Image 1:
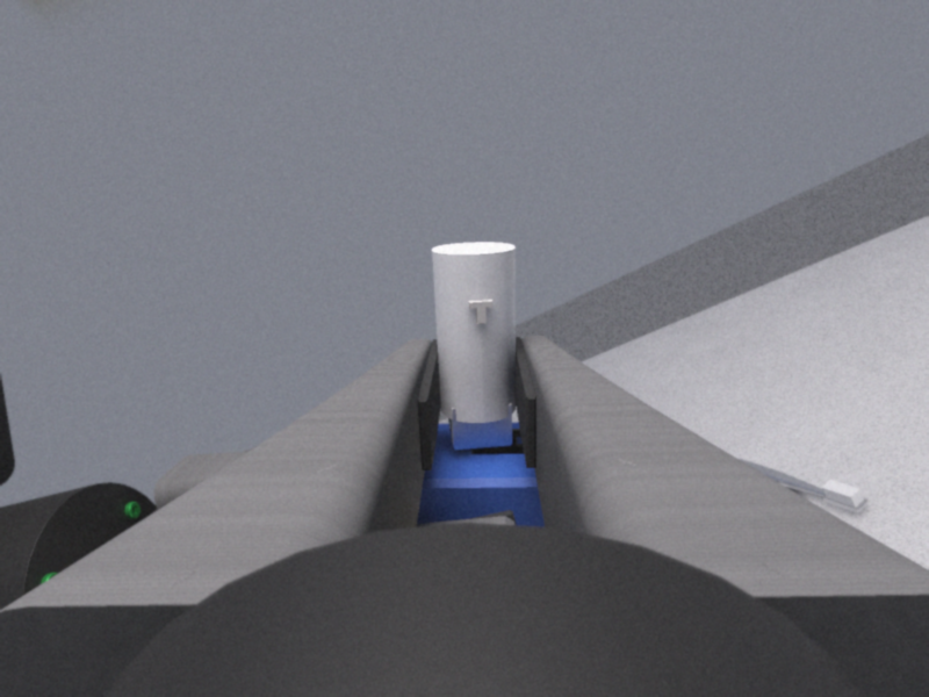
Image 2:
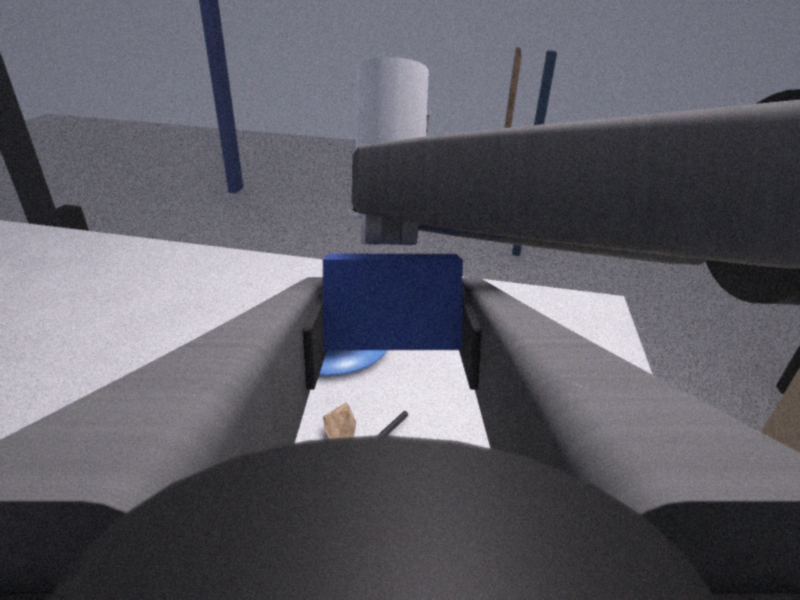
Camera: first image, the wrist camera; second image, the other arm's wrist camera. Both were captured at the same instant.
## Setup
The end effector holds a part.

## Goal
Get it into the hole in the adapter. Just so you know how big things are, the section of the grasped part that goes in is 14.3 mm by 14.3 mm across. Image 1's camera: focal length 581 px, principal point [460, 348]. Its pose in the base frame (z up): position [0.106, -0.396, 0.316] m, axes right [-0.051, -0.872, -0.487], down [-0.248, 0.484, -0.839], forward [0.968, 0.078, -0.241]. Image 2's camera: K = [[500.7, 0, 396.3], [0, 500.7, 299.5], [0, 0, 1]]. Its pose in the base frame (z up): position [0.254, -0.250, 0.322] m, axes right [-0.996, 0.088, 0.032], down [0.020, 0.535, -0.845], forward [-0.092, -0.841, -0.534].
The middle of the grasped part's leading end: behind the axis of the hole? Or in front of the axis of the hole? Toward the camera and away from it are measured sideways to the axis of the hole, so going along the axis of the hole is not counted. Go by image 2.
in front

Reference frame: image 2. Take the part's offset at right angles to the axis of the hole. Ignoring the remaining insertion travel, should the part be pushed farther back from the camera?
Yes.

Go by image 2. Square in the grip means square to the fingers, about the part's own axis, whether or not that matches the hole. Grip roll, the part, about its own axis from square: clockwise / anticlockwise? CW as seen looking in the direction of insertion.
anticlockwise

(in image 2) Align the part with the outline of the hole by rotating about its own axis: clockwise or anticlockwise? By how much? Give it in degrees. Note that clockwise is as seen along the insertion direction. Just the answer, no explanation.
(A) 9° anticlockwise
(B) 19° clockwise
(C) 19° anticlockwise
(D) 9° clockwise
D

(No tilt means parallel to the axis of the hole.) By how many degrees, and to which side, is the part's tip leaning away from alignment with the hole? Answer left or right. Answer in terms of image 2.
2 degrees, left

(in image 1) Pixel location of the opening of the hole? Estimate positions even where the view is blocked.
[502, 440]

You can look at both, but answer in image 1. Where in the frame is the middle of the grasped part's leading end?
[479, 435]

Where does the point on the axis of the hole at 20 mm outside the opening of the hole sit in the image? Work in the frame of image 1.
[501, 367]

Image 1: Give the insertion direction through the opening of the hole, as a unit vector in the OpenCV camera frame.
[0.04, 0.96, 0.26]

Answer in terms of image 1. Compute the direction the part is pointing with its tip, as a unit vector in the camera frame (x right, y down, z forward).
[0.04, 0.96, 0.29]

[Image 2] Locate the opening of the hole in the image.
[380, 253]

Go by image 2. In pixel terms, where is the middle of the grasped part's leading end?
[387, 244]

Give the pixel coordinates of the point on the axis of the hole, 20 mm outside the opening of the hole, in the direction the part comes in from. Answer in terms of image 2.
[380, 184]

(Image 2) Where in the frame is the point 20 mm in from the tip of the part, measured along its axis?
[389, 172]

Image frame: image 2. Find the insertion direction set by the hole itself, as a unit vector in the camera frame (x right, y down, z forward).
[0.00, 1.00, 0.09]

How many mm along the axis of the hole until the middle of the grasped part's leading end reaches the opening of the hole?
2.6 mm

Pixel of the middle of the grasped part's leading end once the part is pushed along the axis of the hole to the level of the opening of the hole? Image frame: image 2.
[387, 253]

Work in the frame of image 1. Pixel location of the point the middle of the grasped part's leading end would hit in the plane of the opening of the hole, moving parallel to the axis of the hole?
[479, 445]
